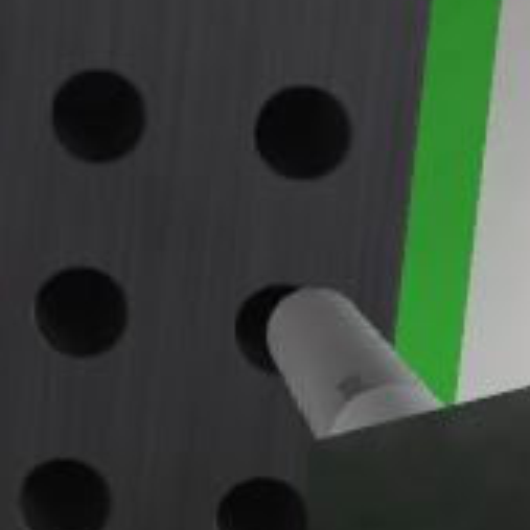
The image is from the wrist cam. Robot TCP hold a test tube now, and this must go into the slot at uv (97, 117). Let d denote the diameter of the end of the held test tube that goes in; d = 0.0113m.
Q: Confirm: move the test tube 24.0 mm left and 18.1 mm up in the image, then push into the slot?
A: Not yet. Swing the test tube's back end 6° down in the image, pivoting on its tip. Then make that move, and slide it straight in.
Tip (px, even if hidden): x=315, y=334
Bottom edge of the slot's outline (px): x=97, y=163
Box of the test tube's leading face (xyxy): [271, 291, 359, 377]
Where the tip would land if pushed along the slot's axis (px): x=266, y=245
